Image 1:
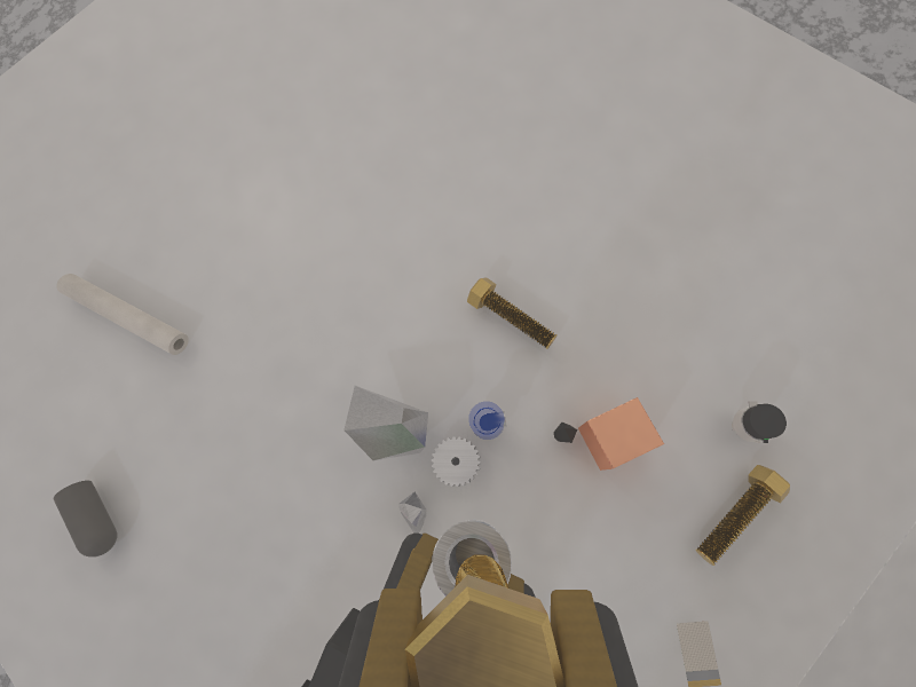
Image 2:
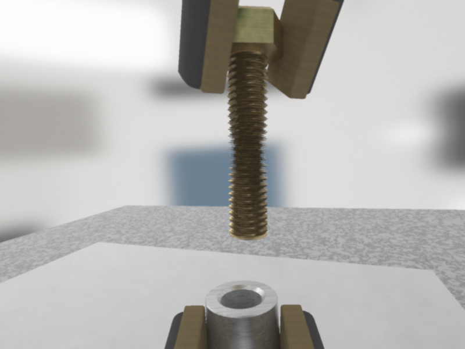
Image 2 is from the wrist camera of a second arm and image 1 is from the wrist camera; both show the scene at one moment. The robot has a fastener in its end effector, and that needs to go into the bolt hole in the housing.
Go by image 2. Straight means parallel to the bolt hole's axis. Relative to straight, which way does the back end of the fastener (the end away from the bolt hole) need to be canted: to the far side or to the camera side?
Far side
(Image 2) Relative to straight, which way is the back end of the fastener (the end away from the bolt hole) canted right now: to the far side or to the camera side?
Camera side
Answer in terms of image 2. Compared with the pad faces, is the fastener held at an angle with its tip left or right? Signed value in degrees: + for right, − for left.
-1
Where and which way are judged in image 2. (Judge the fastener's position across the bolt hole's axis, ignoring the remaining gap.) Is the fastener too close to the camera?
Yes.
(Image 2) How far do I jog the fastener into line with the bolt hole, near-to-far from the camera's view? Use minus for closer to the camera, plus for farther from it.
+1.4 mm
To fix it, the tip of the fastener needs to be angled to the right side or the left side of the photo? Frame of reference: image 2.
It needs to be angled to the right side.
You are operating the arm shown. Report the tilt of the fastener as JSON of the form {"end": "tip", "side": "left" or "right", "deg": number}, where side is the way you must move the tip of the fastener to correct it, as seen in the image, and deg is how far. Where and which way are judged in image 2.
{"end": "tip", "side": "right", "deg": 3}
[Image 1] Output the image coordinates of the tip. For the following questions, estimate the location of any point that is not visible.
(480, 580)
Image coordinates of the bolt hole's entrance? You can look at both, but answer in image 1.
(471, 562)
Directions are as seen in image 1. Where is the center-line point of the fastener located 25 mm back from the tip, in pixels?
(481, 598)
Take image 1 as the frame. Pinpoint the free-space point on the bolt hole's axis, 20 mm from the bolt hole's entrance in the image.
(470, 568)
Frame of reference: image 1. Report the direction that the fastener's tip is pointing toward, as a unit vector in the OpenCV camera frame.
[0.03, 0.26, 0.97]
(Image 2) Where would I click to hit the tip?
(248, 234)
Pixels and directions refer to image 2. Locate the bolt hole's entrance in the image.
(241, 295)
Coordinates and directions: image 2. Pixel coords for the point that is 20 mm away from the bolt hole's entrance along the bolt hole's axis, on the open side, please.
(238, 247)
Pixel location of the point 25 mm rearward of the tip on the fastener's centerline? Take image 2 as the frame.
(247, 172)
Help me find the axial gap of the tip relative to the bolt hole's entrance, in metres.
0.0257
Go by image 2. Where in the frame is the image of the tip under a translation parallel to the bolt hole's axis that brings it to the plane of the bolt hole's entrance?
(251, 297)
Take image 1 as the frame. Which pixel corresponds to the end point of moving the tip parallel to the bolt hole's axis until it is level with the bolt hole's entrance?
(481, 571)
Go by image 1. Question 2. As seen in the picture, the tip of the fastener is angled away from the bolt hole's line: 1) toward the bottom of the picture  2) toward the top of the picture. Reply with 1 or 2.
2
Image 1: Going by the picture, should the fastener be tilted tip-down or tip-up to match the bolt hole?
tip-down
